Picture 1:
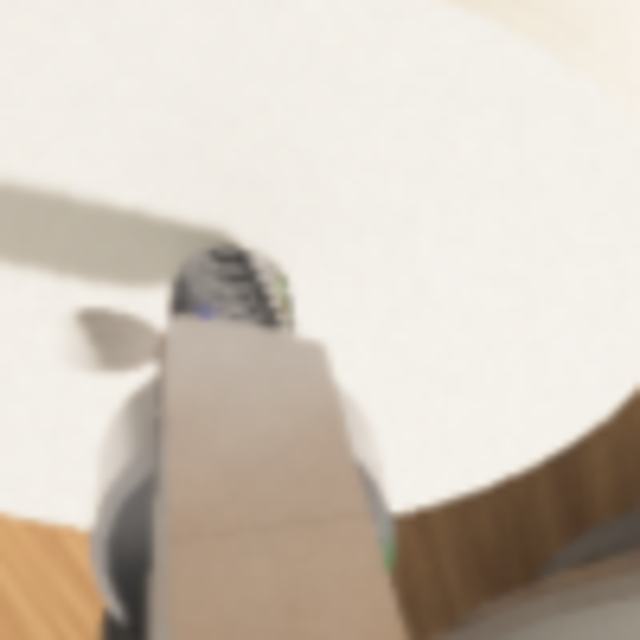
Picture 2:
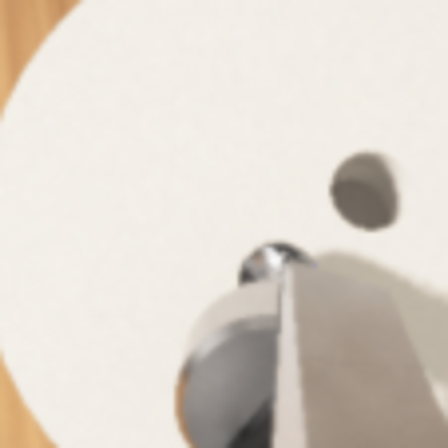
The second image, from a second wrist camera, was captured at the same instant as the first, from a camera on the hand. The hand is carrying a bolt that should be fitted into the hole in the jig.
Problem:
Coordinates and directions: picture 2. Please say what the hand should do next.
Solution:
Swing the bolt's tail end 5° right and 29° up in the image, pivoting on its leading end. Move the bolt 14.4 mm right and 14.0 mm up in the image. Then slide it straight in.
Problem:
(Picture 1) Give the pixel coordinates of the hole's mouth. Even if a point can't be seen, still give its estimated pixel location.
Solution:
x=102, y=342
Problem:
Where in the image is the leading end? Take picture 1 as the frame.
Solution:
x=230, y=298
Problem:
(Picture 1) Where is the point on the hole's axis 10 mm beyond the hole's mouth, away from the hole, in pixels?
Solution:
x=95, y=427
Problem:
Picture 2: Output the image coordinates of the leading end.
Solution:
x=278, y=276
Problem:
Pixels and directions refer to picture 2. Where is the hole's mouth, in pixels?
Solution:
x=370, y=190
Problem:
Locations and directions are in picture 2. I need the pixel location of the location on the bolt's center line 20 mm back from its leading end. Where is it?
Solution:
x=276, y=331
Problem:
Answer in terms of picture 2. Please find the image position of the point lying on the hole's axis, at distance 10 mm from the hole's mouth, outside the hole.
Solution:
x=381, y=176
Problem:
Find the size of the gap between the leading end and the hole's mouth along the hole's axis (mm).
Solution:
4.5
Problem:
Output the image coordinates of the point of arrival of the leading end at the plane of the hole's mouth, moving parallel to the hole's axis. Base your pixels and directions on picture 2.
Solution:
x=276, y=280
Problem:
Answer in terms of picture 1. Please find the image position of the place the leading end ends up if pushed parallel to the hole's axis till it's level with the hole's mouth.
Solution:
x=231, y=259
